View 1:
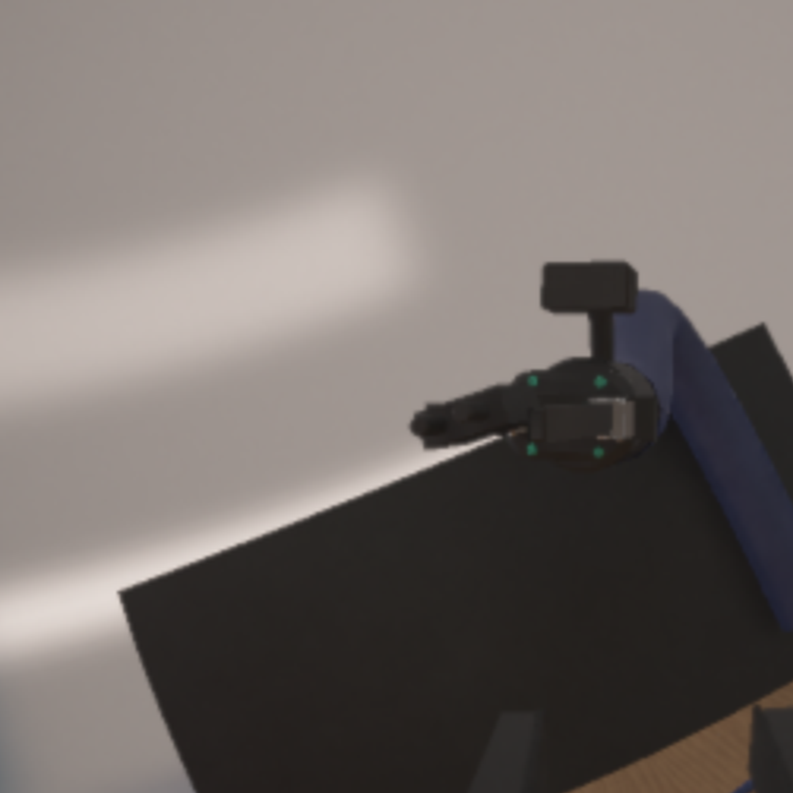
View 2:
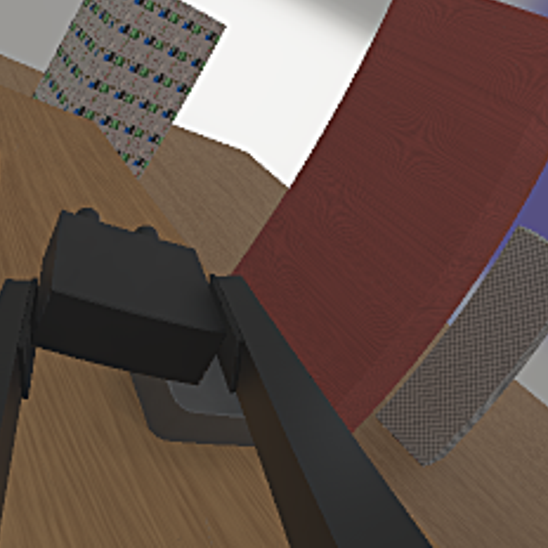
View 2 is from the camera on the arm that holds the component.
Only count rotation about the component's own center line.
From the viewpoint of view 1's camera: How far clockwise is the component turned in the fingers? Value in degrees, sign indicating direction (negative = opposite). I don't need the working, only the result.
-19.4
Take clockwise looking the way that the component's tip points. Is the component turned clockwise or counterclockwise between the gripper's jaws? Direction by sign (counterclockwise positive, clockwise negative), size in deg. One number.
-19.4
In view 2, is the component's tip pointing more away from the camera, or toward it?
Away
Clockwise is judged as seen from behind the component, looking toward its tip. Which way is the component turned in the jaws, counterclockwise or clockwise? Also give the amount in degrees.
19.4 degrees clockwise
